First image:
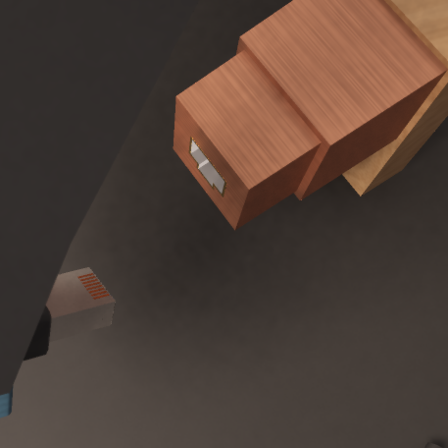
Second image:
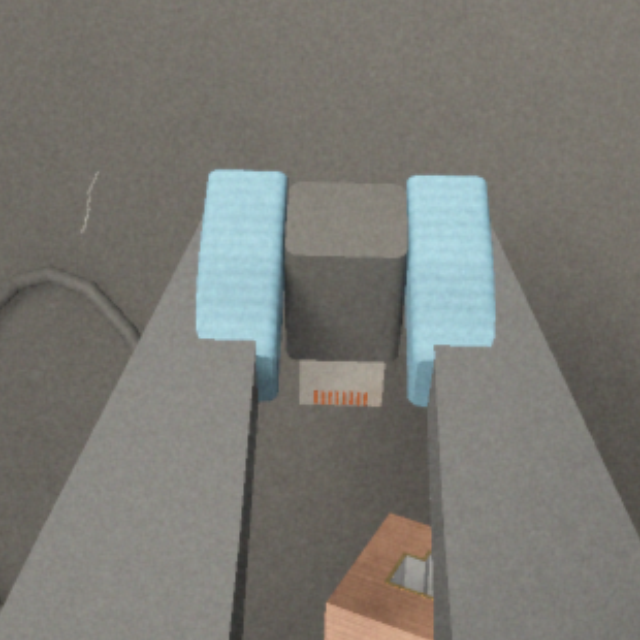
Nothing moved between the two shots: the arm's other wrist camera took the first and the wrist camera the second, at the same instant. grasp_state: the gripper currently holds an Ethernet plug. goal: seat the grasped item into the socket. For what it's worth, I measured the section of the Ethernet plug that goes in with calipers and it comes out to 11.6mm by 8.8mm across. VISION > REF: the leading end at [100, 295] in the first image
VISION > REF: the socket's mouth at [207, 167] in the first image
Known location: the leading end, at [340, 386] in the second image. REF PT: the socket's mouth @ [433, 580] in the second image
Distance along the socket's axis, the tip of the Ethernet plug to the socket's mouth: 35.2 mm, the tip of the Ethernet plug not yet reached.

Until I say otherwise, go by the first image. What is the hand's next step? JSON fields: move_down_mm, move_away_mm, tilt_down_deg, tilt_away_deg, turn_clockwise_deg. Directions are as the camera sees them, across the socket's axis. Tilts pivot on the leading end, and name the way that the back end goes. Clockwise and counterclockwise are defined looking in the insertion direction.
{"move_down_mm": -10.6, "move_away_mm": 11.8, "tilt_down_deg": 17, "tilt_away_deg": 22, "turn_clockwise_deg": 25}
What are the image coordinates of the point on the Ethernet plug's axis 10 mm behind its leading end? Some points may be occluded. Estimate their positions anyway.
[57, 306]
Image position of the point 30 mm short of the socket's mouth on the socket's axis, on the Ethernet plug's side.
[91, 244]
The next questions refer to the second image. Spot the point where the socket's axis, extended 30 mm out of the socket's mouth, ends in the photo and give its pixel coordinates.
[446, 413]
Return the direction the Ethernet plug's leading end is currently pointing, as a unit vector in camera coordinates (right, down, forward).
[-0.01, 0.68, 0.73]
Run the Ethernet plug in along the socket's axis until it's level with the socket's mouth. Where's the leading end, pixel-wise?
[332, 585]
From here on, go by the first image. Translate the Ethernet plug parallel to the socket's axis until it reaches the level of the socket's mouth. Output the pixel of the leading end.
[248, 199]
